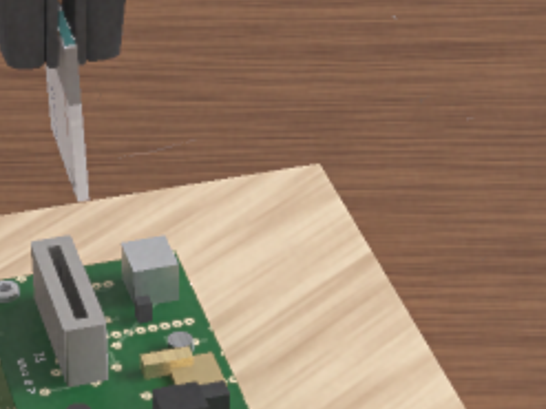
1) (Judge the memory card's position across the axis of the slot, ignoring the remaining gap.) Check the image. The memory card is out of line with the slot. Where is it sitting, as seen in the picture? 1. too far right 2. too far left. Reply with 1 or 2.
1

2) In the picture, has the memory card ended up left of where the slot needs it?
No

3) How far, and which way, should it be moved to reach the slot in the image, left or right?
1.8 mm left

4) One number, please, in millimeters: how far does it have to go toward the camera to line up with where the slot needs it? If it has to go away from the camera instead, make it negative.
-8.6 mm

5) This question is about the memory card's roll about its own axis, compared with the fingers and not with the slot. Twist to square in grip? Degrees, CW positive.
-4°

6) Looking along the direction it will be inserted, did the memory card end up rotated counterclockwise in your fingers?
No

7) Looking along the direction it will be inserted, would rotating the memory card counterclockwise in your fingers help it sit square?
Yes

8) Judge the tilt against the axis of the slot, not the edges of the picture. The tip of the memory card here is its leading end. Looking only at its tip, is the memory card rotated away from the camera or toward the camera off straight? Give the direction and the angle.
Away from the camera, 2°
